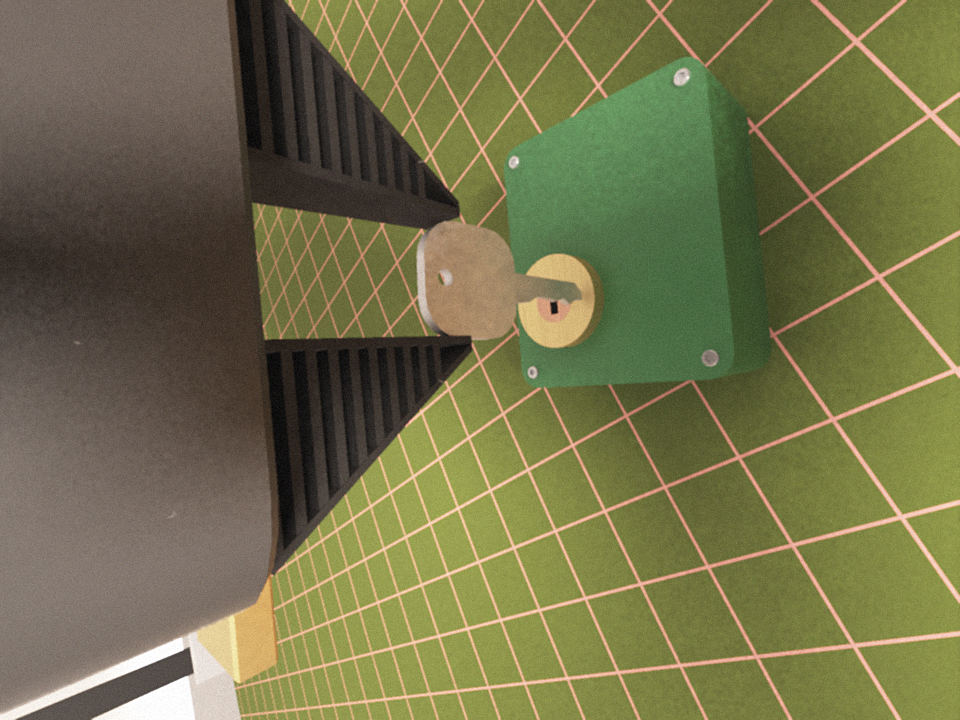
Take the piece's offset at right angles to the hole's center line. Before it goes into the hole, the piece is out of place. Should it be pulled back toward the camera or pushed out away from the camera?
Pushed out

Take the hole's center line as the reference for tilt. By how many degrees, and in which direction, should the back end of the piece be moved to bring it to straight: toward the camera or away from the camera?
6.2°, toward the camera

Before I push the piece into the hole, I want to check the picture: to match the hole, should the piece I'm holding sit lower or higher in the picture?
lower

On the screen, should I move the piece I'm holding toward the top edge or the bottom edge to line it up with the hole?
bottom

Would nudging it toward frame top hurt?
Yes
